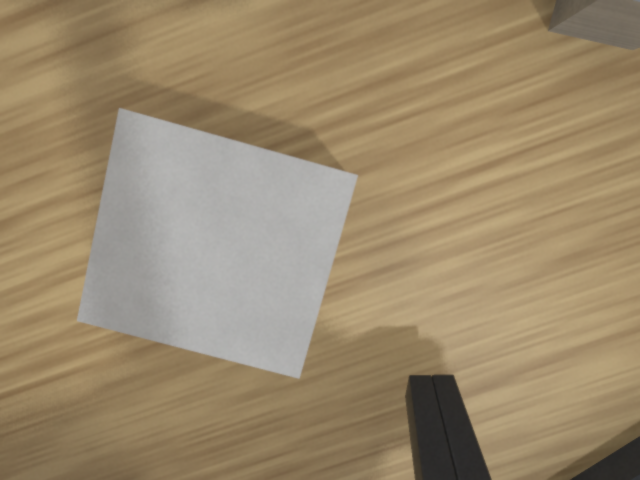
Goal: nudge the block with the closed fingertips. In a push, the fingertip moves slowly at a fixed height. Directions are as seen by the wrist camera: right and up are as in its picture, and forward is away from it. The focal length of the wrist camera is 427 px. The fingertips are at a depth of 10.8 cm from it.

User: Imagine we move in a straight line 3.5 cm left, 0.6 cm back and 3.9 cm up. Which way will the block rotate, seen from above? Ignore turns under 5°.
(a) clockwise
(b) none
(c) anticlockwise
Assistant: c

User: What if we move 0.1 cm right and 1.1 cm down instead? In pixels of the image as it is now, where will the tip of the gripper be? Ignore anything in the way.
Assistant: [434, 430]

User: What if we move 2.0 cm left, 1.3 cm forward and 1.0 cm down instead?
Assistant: [346, 404]
